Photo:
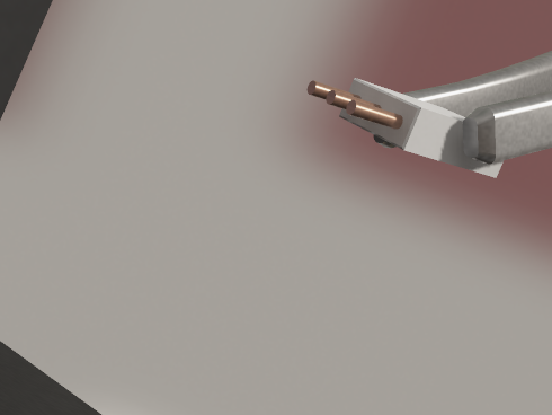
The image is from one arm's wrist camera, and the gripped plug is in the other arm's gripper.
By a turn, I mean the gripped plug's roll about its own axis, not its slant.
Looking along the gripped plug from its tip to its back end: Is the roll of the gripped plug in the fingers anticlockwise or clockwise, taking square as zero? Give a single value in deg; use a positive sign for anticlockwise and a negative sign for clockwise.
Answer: -12

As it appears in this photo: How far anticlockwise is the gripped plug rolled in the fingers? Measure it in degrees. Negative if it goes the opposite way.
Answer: -12

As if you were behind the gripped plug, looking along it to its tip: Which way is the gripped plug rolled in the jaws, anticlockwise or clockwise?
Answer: anticlockwise

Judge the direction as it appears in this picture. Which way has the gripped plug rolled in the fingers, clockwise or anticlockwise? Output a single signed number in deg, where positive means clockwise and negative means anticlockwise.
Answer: 12
